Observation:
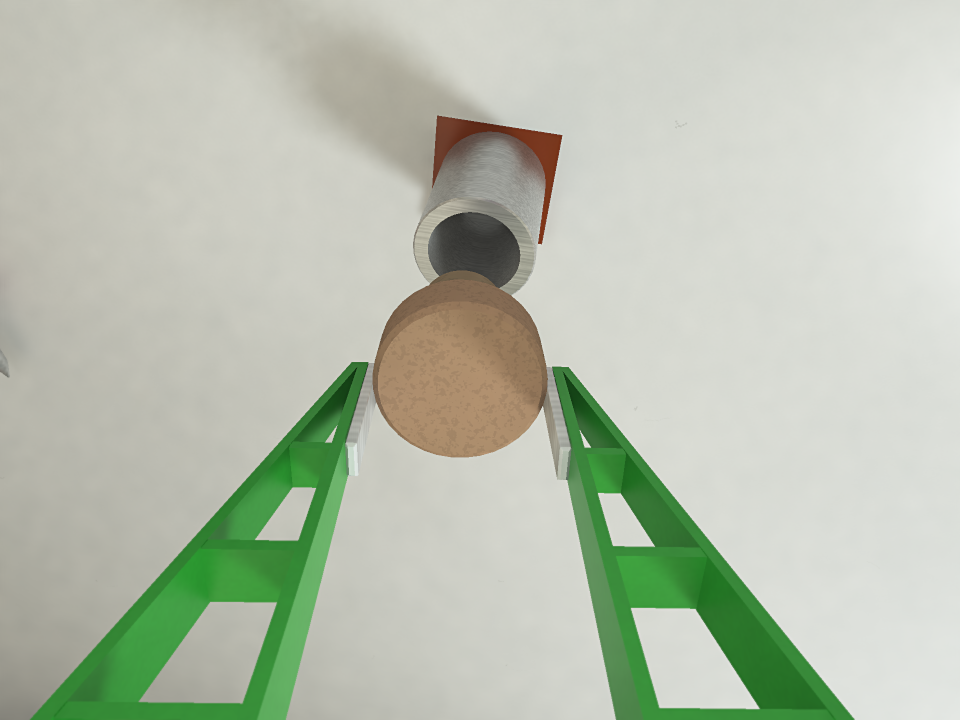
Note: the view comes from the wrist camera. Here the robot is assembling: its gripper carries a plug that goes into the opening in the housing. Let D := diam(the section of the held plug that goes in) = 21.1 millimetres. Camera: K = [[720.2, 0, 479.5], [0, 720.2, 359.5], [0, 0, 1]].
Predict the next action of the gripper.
Tilt the plug's rear end 5° left and 16° away from the camera, pivoting on its tip. Shift the plug 0.6 mm left and 0.6 mm away from the camera. Then slide it straight in.
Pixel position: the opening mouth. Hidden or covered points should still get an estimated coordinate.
[473, 254]
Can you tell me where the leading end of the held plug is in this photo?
[461, 310]
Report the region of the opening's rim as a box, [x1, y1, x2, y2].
[427, 212, 520, 292]
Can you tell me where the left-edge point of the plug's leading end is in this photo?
[420, 301]
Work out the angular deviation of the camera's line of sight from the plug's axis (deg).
21°
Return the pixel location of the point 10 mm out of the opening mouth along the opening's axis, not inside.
[467, 277]
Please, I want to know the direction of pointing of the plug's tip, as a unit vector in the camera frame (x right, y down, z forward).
[-0.01, -0.43, 0.91]
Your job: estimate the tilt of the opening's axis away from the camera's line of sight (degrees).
33°
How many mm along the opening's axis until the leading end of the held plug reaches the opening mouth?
23.2 mm
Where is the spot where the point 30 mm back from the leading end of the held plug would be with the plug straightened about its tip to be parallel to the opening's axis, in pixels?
[436, 409]
